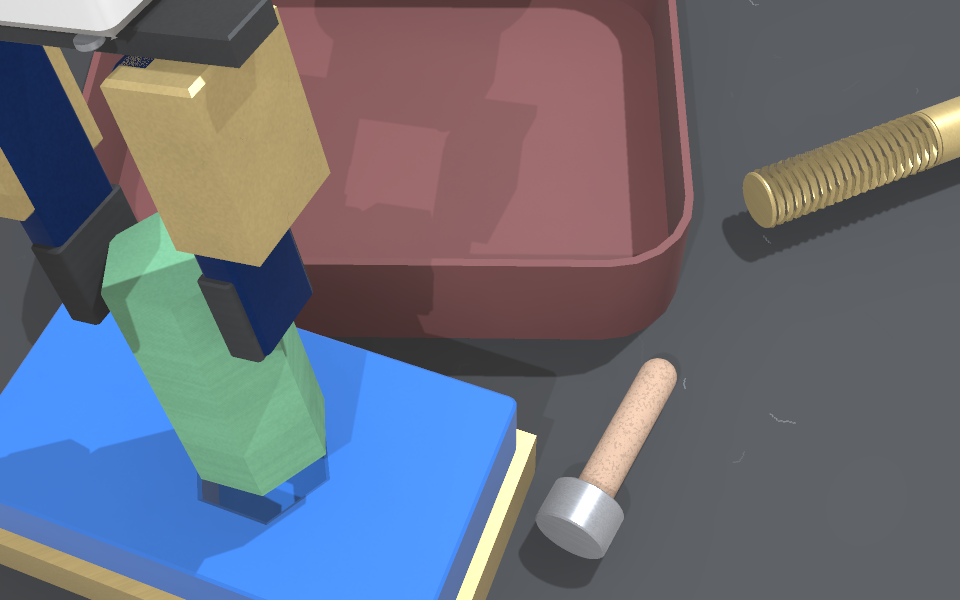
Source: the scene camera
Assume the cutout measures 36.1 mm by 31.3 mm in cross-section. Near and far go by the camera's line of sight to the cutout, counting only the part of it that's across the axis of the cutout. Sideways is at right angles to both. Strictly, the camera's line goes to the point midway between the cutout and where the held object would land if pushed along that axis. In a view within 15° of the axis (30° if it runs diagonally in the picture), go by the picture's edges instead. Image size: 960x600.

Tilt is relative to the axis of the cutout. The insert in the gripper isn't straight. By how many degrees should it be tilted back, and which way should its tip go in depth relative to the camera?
15°, tip away from the camera
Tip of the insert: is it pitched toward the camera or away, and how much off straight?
Toward, 15°
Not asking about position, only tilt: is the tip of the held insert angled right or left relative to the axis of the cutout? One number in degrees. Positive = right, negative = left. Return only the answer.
3
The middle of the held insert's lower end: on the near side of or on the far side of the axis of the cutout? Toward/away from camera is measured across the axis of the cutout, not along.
Near side
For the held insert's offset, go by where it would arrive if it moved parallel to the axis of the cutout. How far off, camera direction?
2 mm too close to the camera.
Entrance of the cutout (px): x=261, y=455
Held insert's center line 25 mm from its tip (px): x=233, y=371
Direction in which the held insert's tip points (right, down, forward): [0.16, 0.70, 0.69]
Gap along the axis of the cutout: 11 mm
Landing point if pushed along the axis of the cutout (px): x=271, y=458
